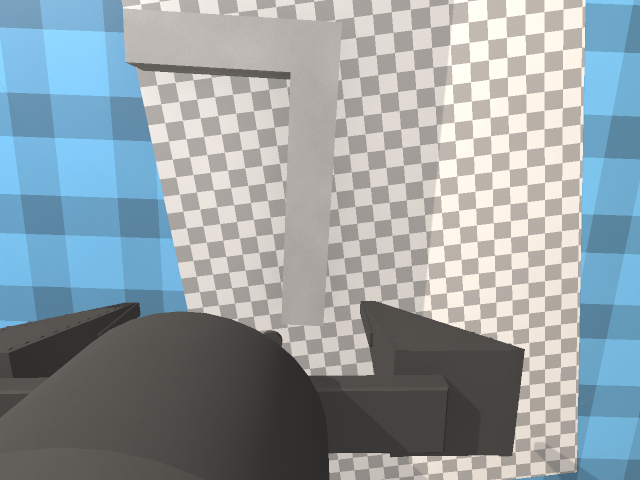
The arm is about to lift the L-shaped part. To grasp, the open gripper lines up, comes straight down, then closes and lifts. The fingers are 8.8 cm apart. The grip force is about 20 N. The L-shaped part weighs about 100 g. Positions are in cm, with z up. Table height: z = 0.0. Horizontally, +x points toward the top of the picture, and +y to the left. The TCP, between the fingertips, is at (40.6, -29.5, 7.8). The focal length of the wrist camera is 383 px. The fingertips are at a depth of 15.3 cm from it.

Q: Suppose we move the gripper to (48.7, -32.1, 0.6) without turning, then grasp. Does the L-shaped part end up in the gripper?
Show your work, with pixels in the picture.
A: Open fingertips: (234, 115) and (397, 114)
Their height above the table: 0.6 cm
Way in: clear.
The fingers overlap it by 1.3 cm from their tips.
Width at the pads: 2.3 cm
Once gripped, the pads press on it head-on.
Weight: about 100 g
Center of mass: (278, 139), 2.2 cm horizontally from the middle of where it's gripped
The pads can hold that.
Answer: Yes

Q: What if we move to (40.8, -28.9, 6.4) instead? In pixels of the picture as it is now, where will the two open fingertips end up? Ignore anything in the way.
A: (140, 291) and (343, 290)

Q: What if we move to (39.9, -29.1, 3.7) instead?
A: (171, 290) and (343, 289)
